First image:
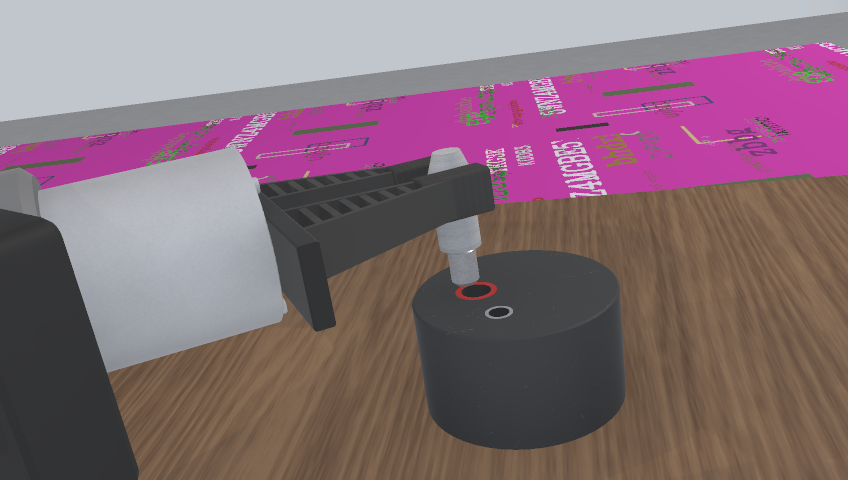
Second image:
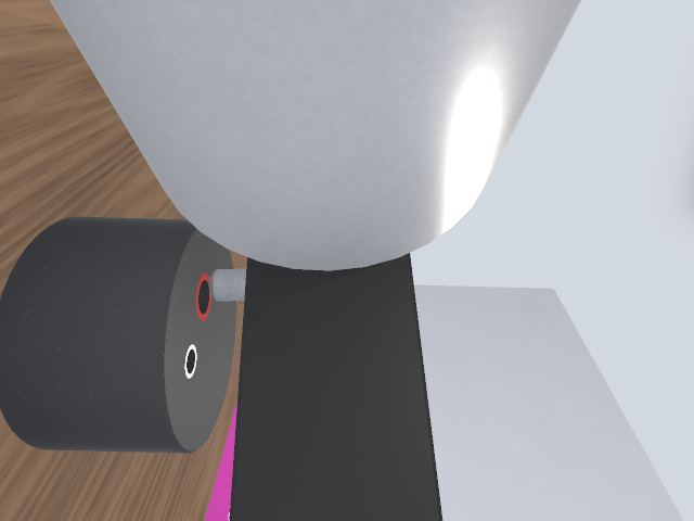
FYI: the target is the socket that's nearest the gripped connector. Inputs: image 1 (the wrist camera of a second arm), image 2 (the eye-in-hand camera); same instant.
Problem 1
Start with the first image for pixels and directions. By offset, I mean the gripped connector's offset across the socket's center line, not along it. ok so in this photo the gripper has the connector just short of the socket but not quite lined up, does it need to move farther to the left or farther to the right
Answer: farther to the right
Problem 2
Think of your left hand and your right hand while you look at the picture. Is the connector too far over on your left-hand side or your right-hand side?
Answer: It's too far over on the left-hand side.
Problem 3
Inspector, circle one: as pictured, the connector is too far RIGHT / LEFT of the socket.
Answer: Left
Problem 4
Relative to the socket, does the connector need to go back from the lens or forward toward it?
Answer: Forward toward the lens, 2.0 mm.
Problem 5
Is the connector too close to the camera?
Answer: No.
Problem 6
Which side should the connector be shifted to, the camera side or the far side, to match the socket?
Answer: The camera side, 2.0 mm.
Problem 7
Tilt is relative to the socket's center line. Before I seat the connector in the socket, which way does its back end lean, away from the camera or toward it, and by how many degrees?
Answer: Away from the camera, by 3 degrees.
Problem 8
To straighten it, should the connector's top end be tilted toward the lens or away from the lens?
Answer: Toward the lens, 3 degrees.
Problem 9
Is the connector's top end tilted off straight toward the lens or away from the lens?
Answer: Away from the lens, 3 degrees.
